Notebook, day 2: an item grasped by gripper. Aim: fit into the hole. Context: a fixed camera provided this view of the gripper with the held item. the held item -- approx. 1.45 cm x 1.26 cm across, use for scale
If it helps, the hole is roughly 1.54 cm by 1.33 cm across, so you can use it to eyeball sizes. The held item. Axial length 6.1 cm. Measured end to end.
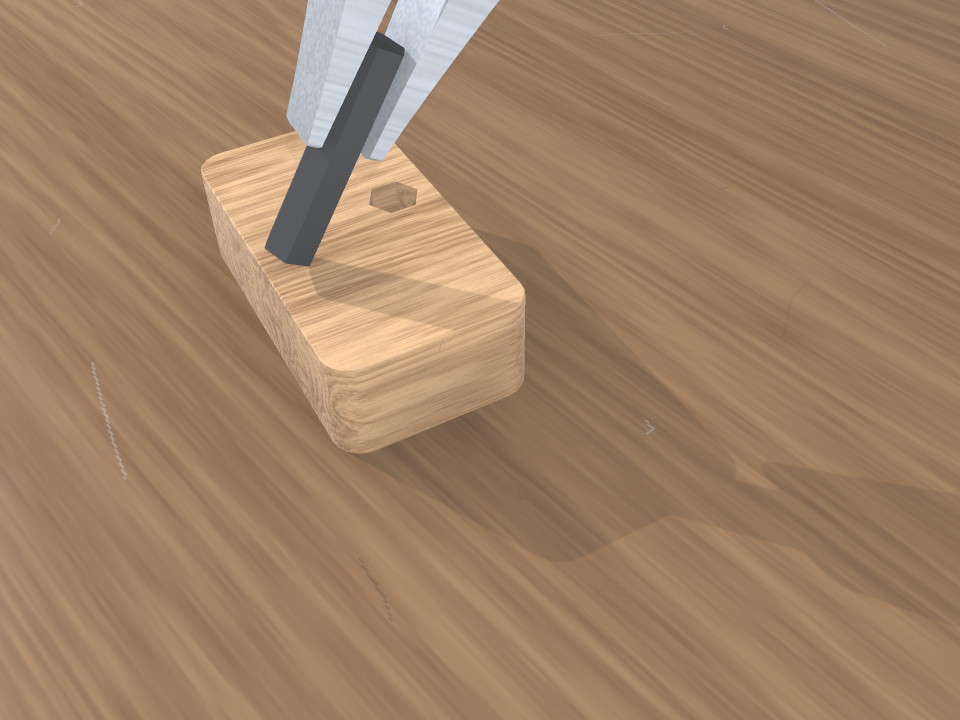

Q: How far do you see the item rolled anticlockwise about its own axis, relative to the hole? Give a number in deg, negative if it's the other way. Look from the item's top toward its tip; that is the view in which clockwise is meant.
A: 0
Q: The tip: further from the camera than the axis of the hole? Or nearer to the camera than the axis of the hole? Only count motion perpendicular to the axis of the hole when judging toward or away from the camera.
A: nearer
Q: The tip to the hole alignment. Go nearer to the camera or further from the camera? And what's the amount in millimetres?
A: 25.8 mm further
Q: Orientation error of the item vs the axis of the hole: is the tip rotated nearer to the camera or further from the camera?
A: nearer
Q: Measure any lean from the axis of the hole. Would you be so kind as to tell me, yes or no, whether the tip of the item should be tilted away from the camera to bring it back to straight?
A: Yes
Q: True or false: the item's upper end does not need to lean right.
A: true
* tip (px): (288, 251)
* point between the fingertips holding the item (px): (333, 142)
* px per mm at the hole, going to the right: 3.5
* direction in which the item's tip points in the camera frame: [-0.44, 0.78, 0.45]
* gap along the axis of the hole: 4.8 mm
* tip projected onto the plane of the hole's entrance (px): (291, 265)
